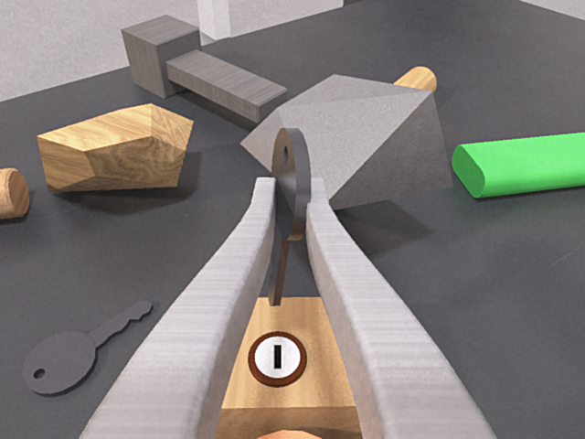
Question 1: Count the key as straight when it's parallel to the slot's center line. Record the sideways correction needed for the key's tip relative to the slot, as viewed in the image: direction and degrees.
Right, 6°
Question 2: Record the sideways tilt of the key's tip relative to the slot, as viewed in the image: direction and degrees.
Left, 6°
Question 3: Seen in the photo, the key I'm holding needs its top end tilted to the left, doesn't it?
Yes
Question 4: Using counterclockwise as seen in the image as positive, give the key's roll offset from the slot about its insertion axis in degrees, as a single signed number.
10
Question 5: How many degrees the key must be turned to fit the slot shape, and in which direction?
10° clockwise
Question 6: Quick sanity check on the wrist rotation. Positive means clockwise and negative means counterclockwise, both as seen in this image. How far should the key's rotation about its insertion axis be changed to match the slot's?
10°
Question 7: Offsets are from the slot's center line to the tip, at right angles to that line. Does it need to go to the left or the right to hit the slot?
right
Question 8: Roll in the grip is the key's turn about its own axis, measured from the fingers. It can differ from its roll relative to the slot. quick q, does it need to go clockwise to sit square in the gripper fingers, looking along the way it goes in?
yes
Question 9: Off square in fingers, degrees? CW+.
-12°
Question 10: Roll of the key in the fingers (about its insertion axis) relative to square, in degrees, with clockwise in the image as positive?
-12°
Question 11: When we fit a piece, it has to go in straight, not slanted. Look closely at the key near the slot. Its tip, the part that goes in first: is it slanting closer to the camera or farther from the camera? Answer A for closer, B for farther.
A
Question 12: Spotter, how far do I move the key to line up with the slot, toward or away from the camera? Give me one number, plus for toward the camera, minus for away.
+2.2 mm
